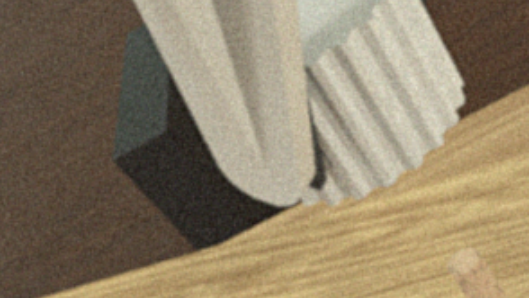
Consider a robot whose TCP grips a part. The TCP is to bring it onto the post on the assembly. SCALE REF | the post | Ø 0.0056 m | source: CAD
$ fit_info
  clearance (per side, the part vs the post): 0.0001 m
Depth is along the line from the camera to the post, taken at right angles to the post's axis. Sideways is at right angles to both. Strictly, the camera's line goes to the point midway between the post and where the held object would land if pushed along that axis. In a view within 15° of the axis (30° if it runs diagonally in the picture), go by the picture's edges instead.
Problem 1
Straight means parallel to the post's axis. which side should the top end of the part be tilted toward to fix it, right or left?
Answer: left
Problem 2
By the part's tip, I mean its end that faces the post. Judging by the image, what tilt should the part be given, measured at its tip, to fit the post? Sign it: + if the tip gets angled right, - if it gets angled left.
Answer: 2°
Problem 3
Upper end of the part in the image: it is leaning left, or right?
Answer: right
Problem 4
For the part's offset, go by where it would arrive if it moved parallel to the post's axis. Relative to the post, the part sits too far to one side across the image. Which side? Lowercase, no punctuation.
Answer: left
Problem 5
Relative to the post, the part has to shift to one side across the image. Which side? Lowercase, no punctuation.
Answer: right
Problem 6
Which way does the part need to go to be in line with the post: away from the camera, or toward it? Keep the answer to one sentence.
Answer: It needs to go toward the camera.
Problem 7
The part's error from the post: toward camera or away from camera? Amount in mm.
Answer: Away from camera, 0.9 mm.
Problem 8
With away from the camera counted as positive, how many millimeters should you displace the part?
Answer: -0.9 mm
